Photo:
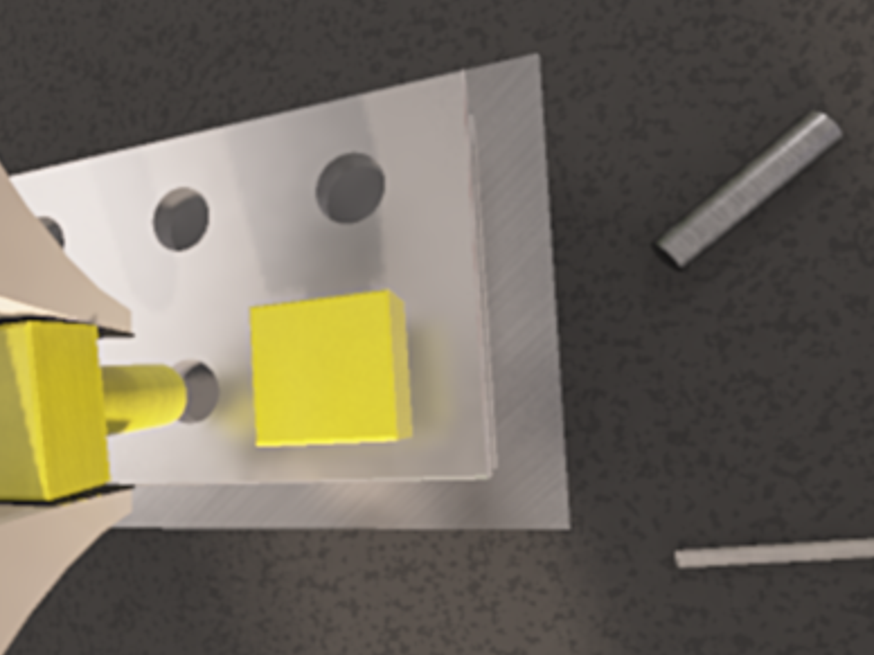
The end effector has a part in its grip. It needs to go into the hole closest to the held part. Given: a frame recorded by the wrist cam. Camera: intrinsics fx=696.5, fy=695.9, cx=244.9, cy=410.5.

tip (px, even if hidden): (163, 394)
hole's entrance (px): (189, 391)
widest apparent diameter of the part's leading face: 44 px
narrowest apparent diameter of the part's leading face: 38 px
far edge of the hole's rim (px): (161, 390)
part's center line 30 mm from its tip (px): (50, 407)
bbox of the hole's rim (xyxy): [161, 359, 219, 423]
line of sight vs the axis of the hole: 27°
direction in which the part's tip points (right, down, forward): [0.41, -0.08, 0.91]
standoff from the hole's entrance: 0.0101 m
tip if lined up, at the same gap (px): (163, 390)
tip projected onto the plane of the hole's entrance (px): (189, 395)
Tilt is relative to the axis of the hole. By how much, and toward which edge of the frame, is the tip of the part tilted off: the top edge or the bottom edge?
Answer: 5° toward the top edge
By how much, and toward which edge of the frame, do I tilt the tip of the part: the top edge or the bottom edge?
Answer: 5° toward the bottom edge
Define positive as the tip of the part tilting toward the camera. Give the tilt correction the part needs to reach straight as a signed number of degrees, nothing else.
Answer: -2
